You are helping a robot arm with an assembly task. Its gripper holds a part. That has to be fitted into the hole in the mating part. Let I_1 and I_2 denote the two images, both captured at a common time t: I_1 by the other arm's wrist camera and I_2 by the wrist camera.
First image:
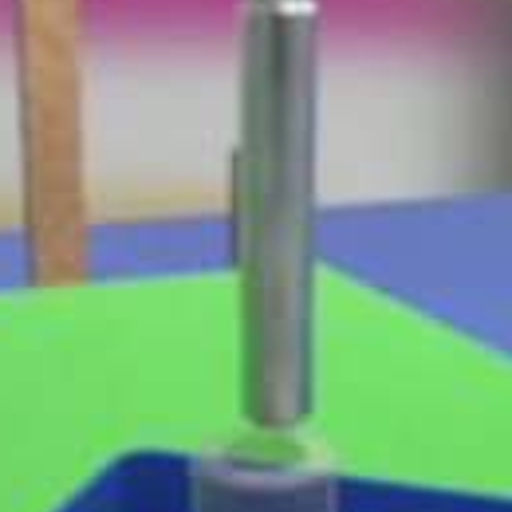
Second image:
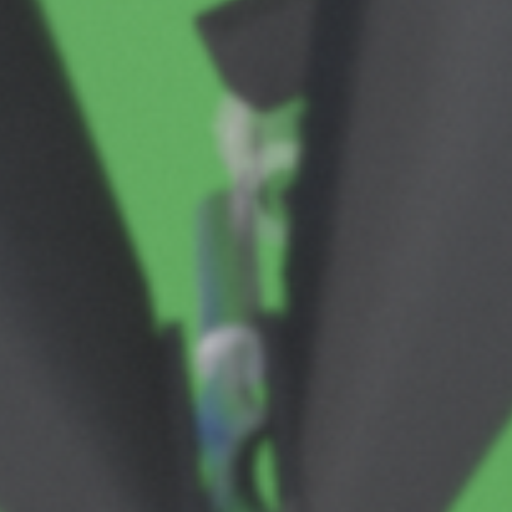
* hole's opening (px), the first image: [263, 452]
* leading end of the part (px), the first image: [276, 416]
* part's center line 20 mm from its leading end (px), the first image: [276, 198]
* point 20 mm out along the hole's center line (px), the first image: [263, 219]
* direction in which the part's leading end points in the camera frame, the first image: [0.00, 0.96, 0.27]
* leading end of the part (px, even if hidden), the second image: [225, 213]
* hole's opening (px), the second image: [289, 195]
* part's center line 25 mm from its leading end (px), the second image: [230, 310]
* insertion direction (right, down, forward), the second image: [0.00, -0.60, 0.80]
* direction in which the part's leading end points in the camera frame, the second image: [0.00, -0.60, 0.80]
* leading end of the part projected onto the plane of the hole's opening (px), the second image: [224, 213]
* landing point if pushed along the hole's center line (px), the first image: [276, 417]
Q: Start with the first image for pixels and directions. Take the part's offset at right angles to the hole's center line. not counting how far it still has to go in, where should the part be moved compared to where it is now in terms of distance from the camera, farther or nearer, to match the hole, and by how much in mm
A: nearer, 7.2 mm
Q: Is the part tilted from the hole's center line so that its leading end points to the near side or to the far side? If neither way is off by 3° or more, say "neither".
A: neither
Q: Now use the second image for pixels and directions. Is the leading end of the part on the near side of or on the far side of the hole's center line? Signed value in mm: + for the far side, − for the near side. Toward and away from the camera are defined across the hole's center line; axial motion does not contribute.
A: 1.2
